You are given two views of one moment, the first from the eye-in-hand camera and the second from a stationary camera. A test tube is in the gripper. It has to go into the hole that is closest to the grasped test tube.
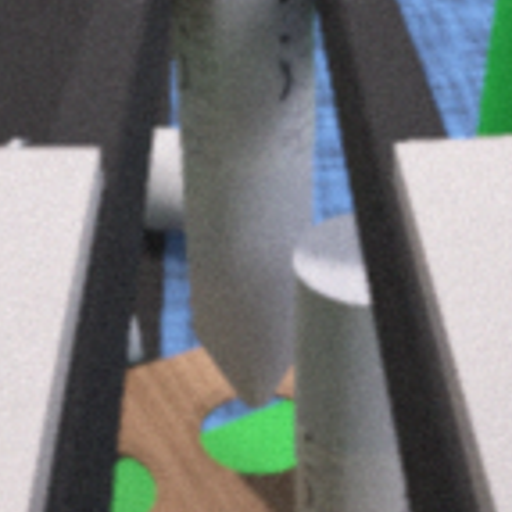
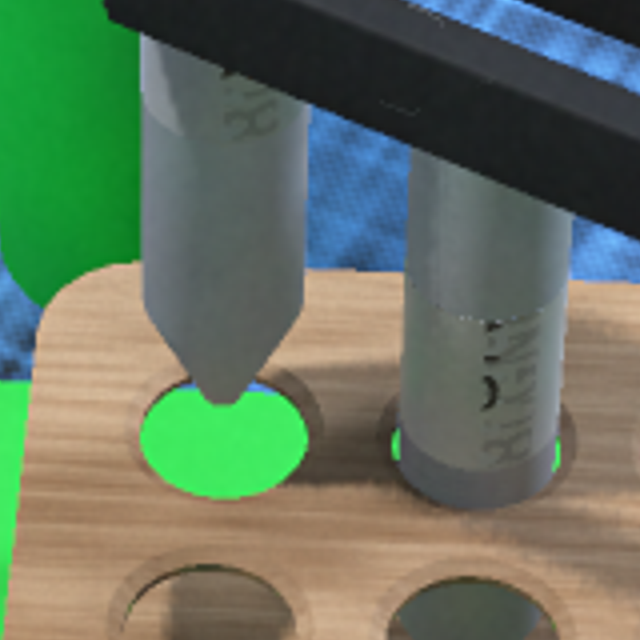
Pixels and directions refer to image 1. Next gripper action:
It's lined up and straight, so guide it straight in.
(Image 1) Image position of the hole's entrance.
(259,426)
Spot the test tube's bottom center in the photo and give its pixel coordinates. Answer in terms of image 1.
(255,398)
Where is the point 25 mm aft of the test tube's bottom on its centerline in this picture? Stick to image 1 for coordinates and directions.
(251,281)
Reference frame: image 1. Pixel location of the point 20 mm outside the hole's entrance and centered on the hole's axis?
(256,337)
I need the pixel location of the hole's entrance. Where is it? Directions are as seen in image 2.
(223,427)
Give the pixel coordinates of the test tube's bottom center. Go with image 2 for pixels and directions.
(222,391)
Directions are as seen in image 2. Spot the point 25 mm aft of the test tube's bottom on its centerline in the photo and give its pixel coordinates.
(223,243)
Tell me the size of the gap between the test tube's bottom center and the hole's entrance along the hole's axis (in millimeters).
6.6 mm
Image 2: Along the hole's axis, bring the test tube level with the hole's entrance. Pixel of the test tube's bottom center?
(222,429)
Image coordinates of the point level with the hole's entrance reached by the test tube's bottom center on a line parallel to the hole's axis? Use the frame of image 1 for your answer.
(256,426)
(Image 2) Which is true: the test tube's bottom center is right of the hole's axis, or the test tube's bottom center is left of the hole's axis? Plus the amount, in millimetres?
left, 0.2 mm
